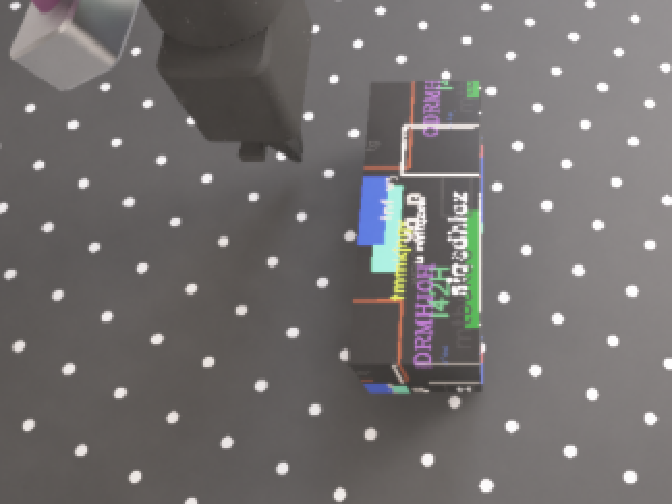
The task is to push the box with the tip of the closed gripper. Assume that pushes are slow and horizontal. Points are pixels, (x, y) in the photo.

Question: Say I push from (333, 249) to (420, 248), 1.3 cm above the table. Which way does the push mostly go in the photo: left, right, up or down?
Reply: right

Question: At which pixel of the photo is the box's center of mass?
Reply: (425, 234)

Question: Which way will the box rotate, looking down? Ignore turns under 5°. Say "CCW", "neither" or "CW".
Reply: neither
